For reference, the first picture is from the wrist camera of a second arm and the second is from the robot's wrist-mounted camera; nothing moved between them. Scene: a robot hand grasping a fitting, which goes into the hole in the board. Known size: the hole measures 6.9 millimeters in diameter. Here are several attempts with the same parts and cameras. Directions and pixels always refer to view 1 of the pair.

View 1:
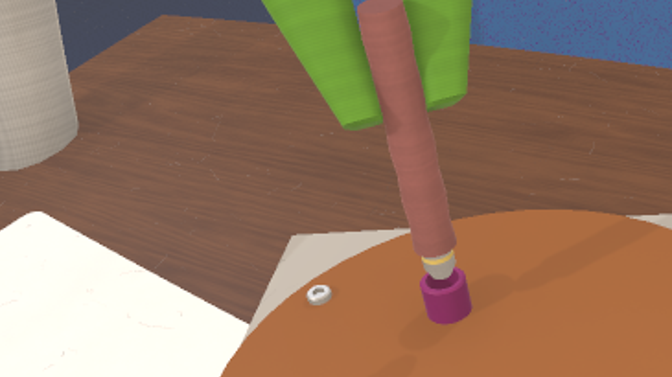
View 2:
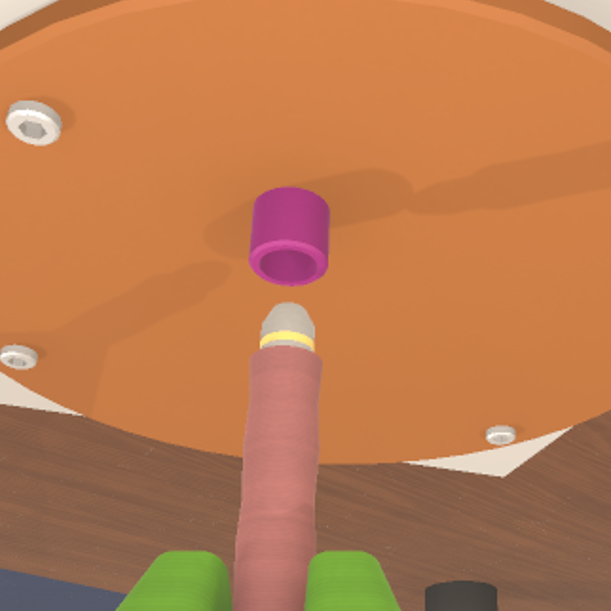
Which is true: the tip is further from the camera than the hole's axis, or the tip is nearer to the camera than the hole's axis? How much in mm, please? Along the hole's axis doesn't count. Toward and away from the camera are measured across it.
Nearer, 3.7 mm
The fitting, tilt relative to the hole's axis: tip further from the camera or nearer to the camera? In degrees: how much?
0°
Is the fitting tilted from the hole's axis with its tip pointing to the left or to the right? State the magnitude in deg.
0°
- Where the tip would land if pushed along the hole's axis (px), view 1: (445, 289)
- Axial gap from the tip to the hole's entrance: 4.0 mm

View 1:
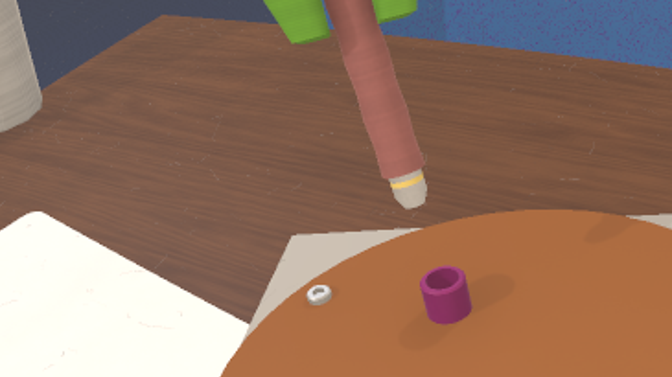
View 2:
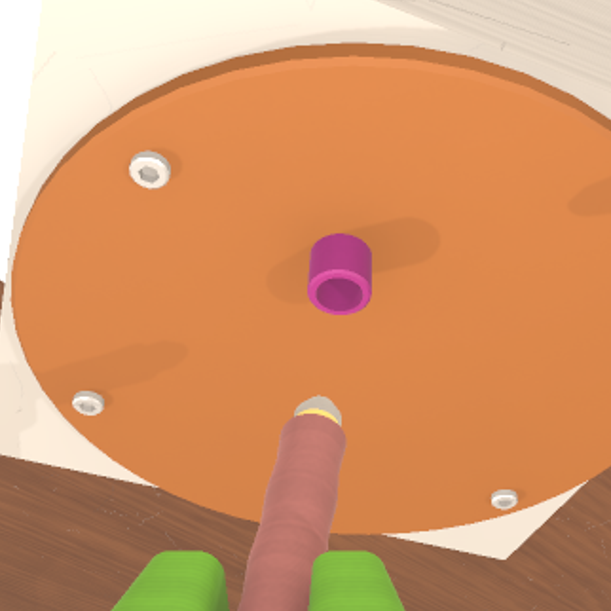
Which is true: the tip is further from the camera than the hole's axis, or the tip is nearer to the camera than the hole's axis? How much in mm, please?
Nearer, 1.8 mm
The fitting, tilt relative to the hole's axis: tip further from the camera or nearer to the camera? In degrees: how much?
Nearer, 16°
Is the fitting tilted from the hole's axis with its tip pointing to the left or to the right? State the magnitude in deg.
Right, 5°
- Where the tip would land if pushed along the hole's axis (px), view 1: (434, 286)
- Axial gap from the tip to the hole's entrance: 19.7 mm

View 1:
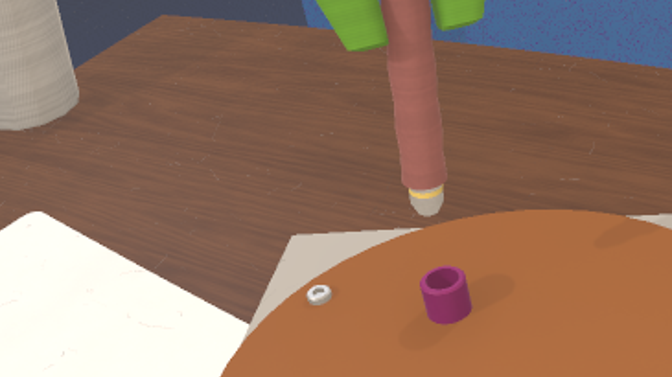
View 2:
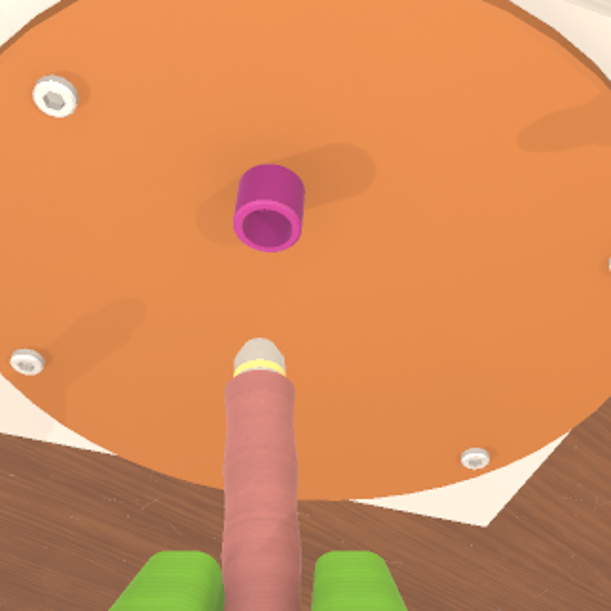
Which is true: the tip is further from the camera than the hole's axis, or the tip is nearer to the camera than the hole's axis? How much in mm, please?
Nearer, 3.4 mm
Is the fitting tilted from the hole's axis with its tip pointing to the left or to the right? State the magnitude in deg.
Left, 5°
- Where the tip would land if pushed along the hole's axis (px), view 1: (446, 288)
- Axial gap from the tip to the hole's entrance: 18.7 mm

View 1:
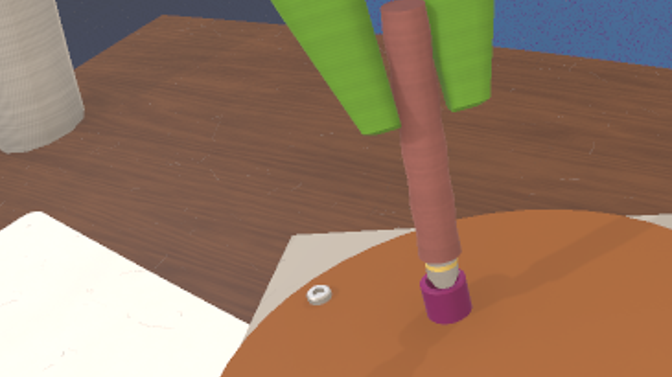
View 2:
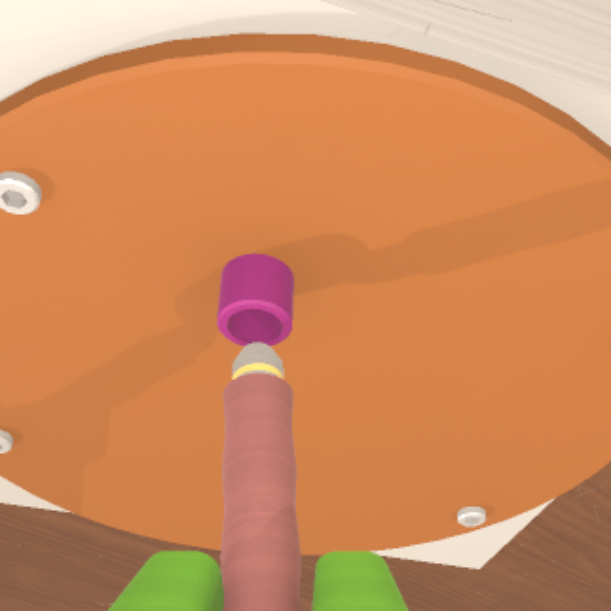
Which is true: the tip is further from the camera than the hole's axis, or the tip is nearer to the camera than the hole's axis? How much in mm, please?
Nearer, 3.5 mm
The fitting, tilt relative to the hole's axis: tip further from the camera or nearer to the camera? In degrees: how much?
Nearer, 4°
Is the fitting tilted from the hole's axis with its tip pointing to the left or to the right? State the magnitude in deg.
Left, 4°
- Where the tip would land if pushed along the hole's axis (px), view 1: (445, 288)
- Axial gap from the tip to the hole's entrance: 1.4 mm
